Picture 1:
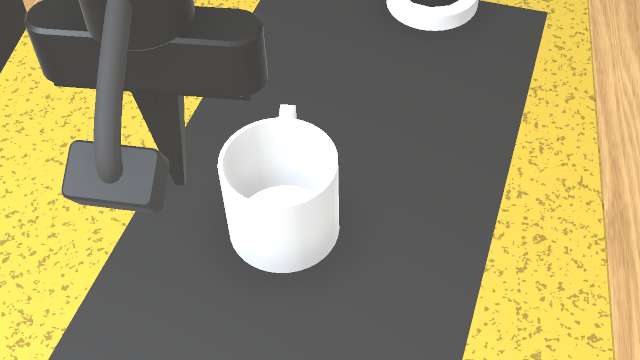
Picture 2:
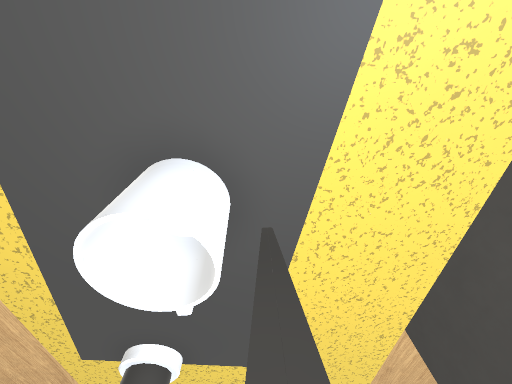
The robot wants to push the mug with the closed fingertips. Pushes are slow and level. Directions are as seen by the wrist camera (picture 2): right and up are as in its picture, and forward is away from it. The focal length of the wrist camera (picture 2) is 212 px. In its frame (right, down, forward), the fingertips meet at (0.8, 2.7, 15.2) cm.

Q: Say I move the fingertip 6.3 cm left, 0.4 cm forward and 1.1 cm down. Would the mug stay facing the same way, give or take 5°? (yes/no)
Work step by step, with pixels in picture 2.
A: The push goes from (266, 229) to (180, 243).
In picture 2, it goes mostly left.
The center of mass is at (175, 228). Projected to the push's height, it's at (167, 245).
The push's line passes through the center of mass.
Pushing left, through the center of mass, slides it with almost no turn.
Answer: yes

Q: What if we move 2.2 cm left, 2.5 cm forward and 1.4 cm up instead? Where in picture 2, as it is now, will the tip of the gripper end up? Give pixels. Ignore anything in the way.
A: (238, 207)

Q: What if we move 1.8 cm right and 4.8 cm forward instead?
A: (283, 220)

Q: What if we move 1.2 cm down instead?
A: (266, 245)
